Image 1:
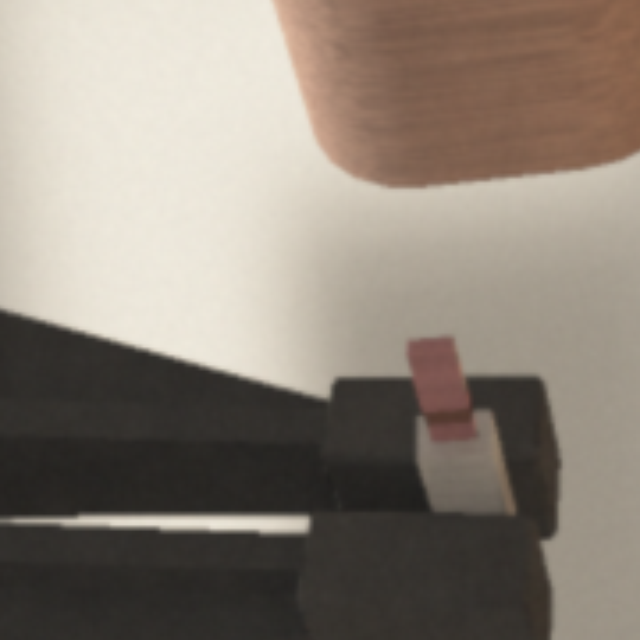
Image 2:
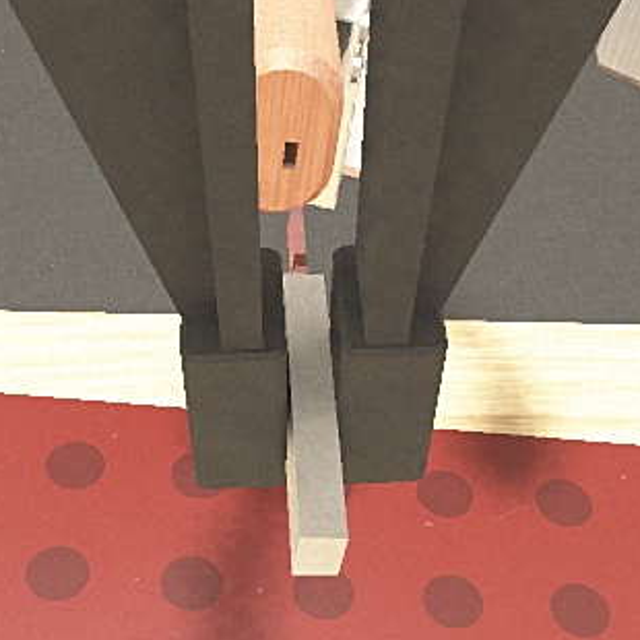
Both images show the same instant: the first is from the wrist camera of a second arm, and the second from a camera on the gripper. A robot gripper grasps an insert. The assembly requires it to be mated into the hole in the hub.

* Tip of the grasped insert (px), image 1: (429, 343)
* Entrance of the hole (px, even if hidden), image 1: (528, 122)
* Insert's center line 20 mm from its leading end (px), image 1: (469, 488)
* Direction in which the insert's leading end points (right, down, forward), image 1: [-0.20, -0.73, -0.66]
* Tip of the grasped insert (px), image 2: (294, 217)
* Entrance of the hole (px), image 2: (290, 155)
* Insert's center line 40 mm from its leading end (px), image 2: (316, 517)
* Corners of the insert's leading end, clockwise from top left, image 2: (290, 203), (302, 203), (298, 230), (287, 230)
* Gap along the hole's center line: 25 mm
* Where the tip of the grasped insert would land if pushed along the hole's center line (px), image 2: (285, 81)
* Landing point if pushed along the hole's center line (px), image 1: (367, 121)
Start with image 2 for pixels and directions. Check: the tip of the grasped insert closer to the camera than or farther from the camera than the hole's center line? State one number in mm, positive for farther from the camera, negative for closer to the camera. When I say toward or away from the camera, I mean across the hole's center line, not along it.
-11
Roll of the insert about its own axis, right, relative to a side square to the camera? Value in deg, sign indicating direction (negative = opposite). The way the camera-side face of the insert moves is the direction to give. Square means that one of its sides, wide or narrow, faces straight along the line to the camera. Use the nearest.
10
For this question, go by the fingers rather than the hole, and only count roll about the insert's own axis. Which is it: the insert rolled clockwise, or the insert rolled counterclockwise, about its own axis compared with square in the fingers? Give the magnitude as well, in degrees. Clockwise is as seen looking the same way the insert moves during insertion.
Clockwise, 6 degrees
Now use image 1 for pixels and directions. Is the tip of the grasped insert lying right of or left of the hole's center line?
Left
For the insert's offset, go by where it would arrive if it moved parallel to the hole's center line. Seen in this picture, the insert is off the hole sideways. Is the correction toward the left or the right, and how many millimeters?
Toward the right, 10 mm
